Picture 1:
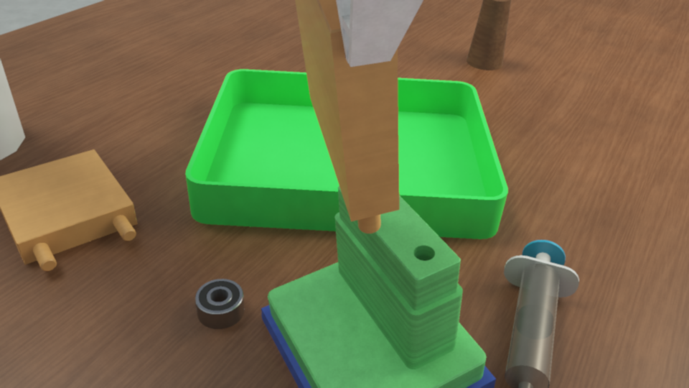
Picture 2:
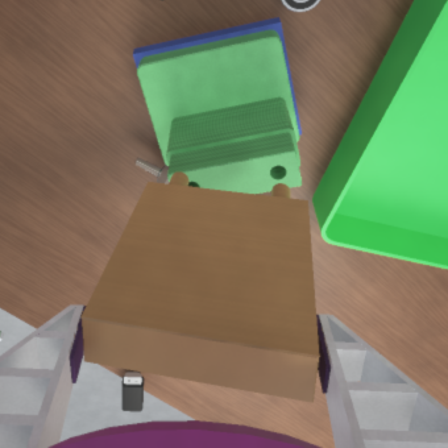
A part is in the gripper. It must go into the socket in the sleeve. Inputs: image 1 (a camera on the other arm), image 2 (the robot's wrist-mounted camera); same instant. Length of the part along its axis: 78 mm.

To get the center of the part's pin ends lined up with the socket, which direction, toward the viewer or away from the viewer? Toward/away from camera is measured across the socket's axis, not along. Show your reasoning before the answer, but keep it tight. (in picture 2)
Picture 2: tip at (229, 184), socket at (234, 180)
Picture 1: tip at (353, 181), socket at (394, 220)
Let g be the gap along the axis, d the offset away from picture 2's camera, and s the offset to the right in picture 2
s ≈ -2.1 mm
In picture 2 it looks 1.4 mm out along the axis: 0.59 g + 0.81 d + 0.01 s = 1.4
In picture 1 it looks -13.9 mm across the axis (right is positive): 0.92 d - 0.39 s = -13.9
Solving: g = 24.4 mm, d = -16.0 mm
Answer: away
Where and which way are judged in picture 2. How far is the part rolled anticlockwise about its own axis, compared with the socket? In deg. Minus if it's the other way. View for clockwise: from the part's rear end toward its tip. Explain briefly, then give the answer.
Across its tip, its midline runs from (171, 177) to (290, 191)
Matched to the socket, that would run from (173, 190) to (289, 178)
So it's rolled about 14° clockwise
Answer: -14
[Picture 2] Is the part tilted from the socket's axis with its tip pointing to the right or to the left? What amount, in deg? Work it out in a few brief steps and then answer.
Tip at (229, 184)
50 mm back along its center line: (211, 276)
If it were straight, that would be at (235, 287)
The difference has a component of 23.0 px to the left
At about 3.38 px/mm, that's 23.0 / 3.38 = 6.8 mm
Its rear end leans asin(6.8 / 50) = 8° that way, so its tip points to the right
Answer: right, 8°
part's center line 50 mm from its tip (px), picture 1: (341, 59)
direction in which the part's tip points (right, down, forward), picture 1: [0.08, 0.66, 0.75]
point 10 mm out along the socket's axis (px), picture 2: (235, 194)
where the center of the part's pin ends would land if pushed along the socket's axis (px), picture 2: (228, 150)
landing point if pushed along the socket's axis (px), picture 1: (356, 234)
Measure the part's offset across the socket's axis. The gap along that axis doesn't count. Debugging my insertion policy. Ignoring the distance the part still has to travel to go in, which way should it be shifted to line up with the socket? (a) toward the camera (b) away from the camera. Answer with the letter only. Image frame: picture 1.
b
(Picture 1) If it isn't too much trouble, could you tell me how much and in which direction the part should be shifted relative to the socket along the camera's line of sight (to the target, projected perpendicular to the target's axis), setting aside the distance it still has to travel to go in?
7.6 mm away from the camera
